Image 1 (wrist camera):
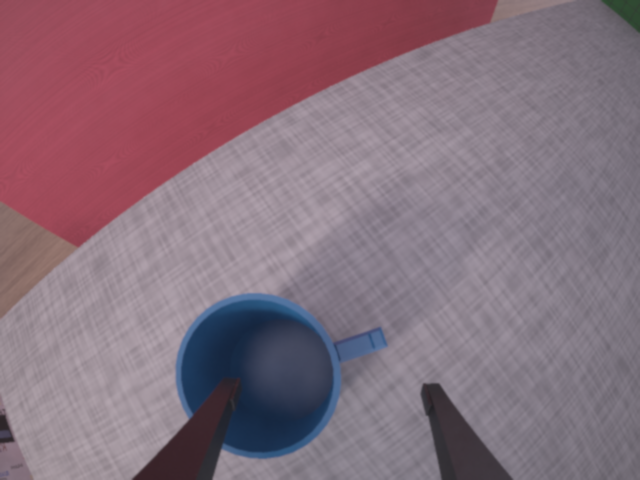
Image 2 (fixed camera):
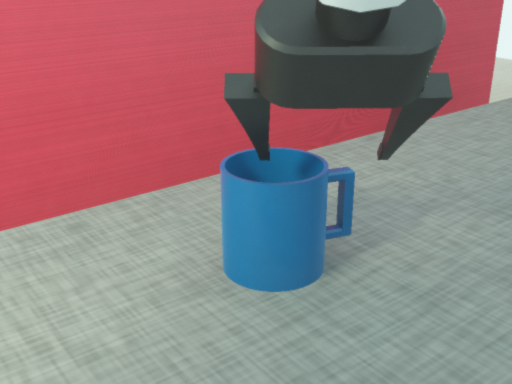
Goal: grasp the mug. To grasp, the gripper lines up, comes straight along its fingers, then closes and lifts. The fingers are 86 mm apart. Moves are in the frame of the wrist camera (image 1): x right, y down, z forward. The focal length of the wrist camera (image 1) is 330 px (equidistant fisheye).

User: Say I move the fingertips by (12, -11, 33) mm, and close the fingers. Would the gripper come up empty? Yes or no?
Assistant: No

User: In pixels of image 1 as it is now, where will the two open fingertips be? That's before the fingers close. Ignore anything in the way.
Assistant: (274, 343) and (426, 345)

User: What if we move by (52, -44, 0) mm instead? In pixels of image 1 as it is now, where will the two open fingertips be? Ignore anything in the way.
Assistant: (351, 295) and (521, 293)

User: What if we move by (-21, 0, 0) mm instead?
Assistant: (200, 380) and (378, 391)

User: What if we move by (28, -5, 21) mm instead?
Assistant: (300, 361) and (457, 359)

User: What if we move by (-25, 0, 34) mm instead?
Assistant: (213, 356) and (361, 365)

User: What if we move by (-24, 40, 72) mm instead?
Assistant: (234, 389) and (354, 396)

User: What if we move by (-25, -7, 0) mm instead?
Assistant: (192, 365) and (370, 377)

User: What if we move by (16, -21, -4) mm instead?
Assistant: (271, 347) and (458, 347)

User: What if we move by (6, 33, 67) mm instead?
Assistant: (273, 386) and (397, 388)
